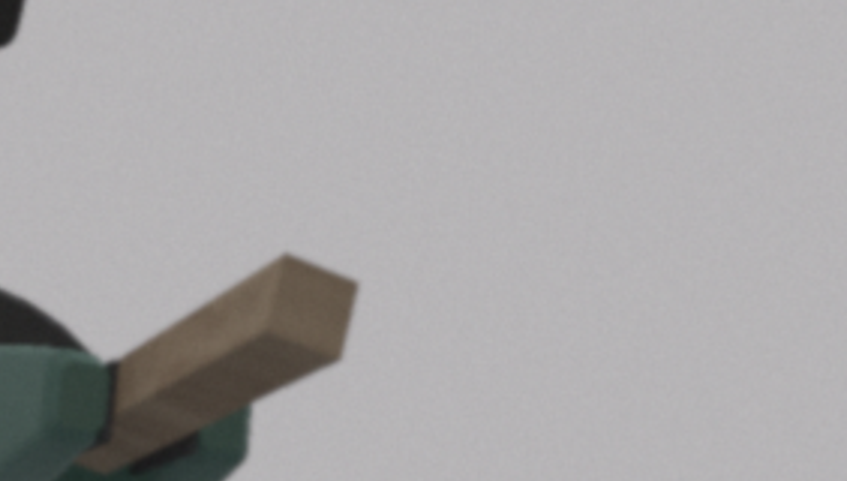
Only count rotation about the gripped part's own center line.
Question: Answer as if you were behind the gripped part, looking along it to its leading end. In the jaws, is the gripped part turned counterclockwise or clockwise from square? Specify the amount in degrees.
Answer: Counterclockwise, 11°
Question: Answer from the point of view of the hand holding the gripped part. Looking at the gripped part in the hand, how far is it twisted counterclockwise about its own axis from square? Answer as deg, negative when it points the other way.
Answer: 11
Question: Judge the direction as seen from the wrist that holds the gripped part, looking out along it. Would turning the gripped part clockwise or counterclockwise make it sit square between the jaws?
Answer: Clockwise
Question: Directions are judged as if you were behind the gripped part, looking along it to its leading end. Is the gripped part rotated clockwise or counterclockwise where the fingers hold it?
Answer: Counterclockwise
